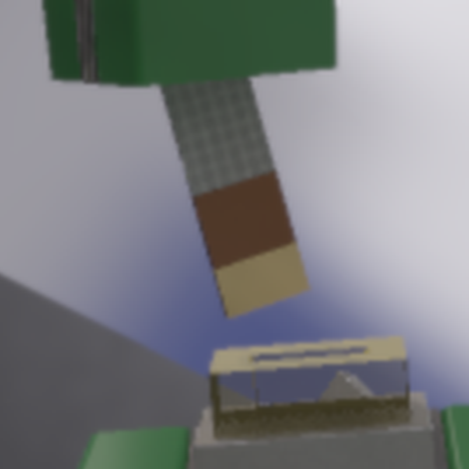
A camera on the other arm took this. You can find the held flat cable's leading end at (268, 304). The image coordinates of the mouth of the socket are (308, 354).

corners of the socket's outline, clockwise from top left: (253, 355), (364, 347), (364, 352), (252, 361)
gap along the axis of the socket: 3.3 mm
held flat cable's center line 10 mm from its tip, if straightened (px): (259, 179)
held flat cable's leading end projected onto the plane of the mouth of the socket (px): (271, 345)

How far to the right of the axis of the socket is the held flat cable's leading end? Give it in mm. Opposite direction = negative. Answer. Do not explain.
-2.8

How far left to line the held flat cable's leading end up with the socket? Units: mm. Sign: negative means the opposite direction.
-2.8

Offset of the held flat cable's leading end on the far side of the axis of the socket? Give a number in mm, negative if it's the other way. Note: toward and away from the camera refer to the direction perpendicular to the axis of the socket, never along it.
+4.4

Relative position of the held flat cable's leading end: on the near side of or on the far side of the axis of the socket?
far side

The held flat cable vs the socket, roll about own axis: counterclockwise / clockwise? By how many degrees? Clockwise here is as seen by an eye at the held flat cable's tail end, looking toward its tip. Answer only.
26° counterclockwise

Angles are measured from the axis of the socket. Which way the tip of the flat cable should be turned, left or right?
It should be turned to the left.

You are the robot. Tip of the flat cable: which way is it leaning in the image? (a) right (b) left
a
